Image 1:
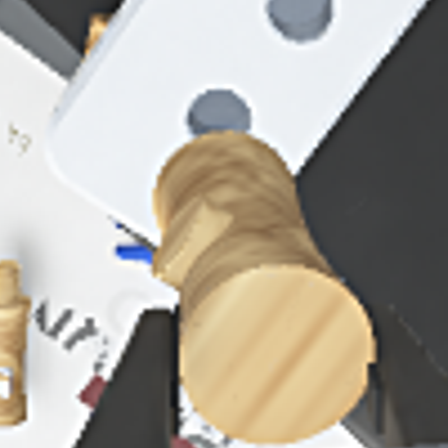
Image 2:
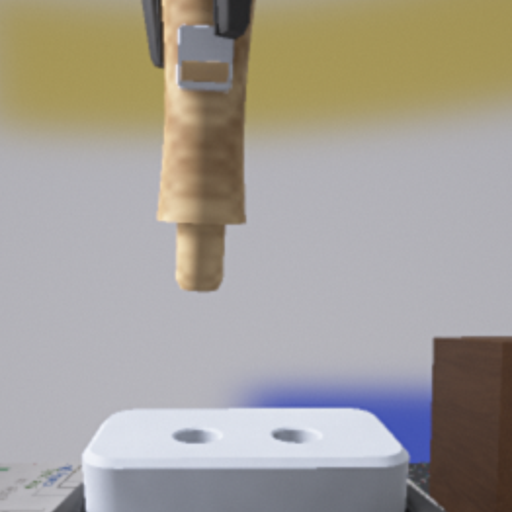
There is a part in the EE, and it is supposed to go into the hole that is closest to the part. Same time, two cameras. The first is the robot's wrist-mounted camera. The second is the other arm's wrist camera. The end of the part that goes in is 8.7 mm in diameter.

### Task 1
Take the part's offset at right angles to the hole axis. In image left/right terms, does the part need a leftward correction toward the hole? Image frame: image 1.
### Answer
No
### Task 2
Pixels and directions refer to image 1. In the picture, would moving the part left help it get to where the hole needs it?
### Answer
No
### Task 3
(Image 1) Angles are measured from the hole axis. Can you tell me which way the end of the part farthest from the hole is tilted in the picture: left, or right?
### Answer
Right
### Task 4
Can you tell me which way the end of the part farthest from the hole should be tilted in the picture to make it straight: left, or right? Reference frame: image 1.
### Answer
Left
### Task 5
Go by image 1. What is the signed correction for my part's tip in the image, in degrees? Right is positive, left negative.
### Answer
5.6°
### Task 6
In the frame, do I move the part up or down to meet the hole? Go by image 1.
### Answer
down
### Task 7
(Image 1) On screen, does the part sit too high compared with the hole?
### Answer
Yes
